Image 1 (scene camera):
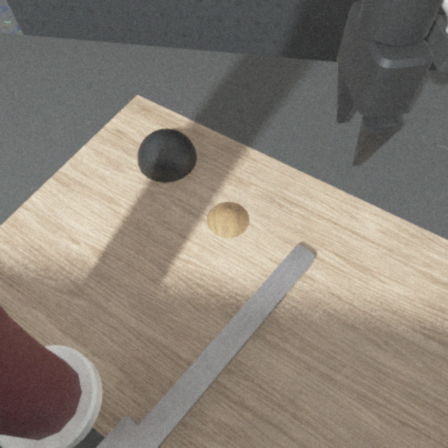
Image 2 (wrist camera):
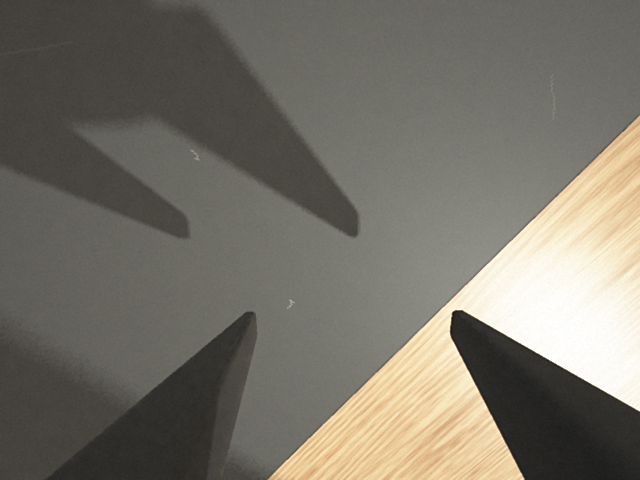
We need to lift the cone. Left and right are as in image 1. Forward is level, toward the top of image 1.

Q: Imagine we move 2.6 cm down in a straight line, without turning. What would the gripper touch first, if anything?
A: Nothing
